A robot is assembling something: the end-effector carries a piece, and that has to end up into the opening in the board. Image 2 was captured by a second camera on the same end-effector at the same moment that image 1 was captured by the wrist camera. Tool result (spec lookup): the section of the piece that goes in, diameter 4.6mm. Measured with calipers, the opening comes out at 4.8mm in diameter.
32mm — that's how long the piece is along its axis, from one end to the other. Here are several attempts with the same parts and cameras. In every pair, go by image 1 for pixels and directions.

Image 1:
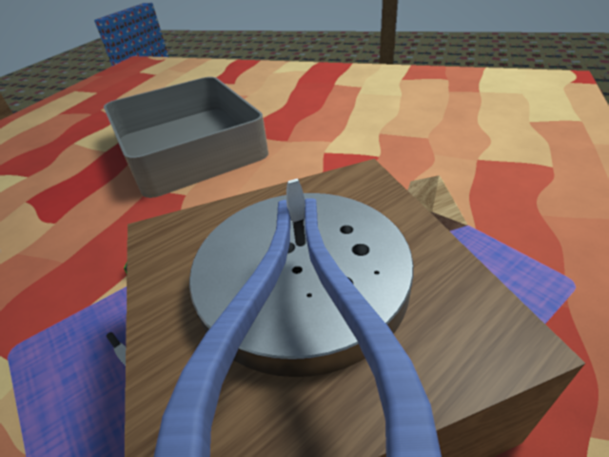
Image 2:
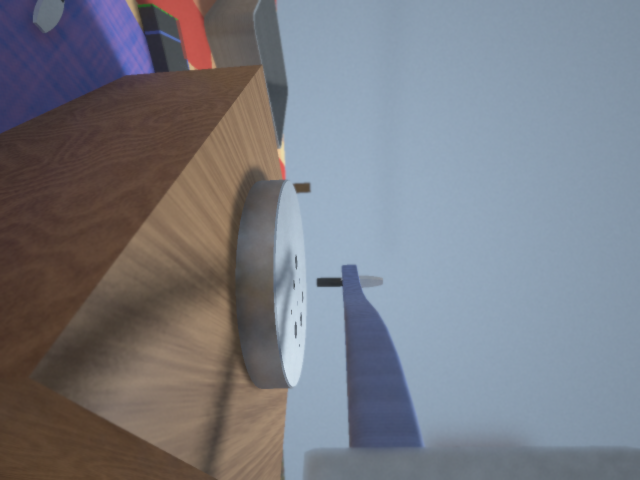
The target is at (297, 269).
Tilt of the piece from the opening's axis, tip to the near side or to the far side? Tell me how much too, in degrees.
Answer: Far side, 2 deg

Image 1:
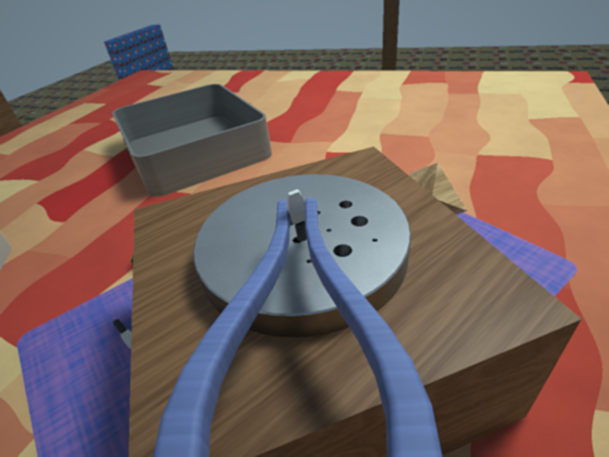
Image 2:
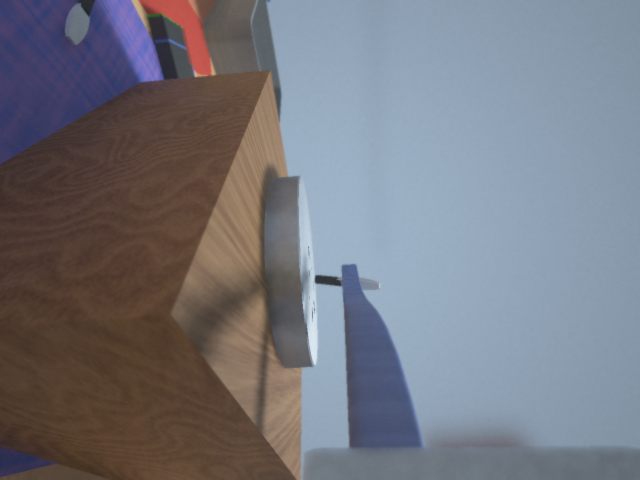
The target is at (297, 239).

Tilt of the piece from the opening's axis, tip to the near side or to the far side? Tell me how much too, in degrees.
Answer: Far side, 20 deg

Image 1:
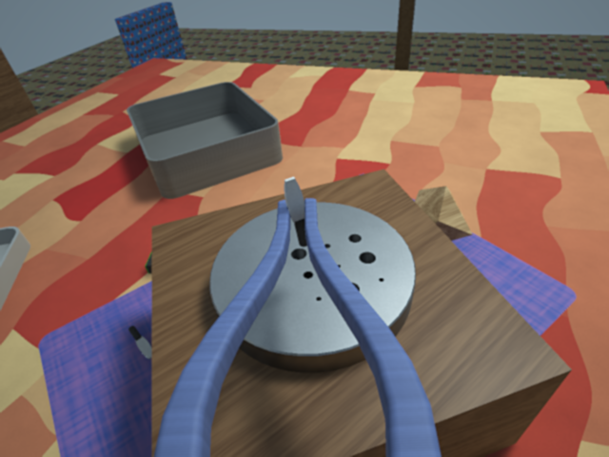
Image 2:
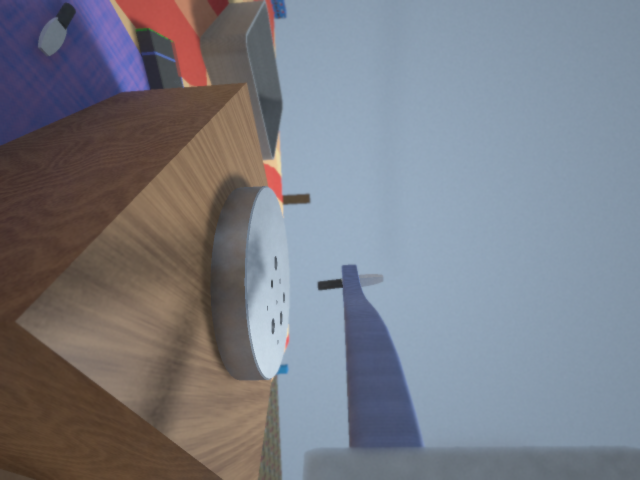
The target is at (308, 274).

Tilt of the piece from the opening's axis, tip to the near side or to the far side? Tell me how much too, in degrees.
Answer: Near side, 1 deg
